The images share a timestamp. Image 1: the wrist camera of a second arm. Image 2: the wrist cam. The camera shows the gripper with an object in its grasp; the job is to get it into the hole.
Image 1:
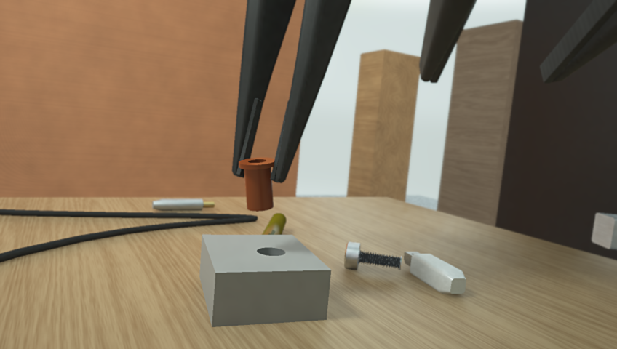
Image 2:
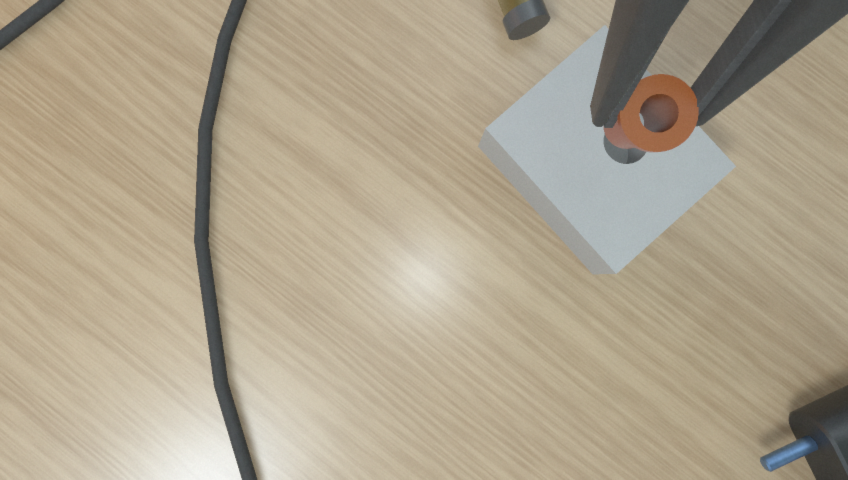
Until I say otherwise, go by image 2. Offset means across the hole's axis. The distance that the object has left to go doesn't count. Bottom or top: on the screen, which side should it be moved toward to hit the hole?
top
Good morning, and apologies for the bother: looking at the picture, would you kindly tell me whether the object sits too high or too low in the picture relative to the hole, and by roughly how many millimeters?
Too low, by 0.6 mm
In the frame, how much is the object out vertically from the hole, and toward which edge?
0.6 mm, toward the bottom edge
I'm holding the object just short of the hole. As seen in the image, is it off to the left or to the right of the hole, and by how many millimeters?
To the left, 6.8 mm
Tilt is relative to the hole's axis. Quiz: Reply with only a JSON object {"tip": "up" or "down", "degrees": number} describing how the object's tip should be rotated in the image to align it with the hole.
{"tip": "down", "degrees": 10}
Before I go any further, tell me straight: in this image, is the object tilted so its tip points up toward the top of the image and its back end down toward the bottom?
Yes
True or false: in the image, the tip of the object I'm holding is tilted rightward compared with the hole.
True
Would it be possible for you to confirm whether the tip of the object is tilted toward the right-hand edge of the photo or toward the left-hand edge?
It is tilted toward the right-hand edge.
